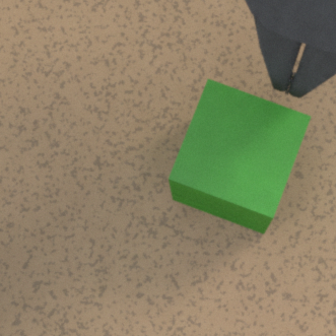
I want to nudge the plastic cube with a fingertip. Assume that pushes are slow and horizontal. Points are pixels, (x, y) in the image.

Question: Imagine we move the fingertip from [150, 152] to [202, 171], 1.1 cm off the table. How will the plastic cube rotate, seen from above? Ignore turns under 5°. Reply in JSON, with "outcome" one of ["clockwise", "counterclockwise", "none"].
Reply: {"outcome": "counterclockwise"}
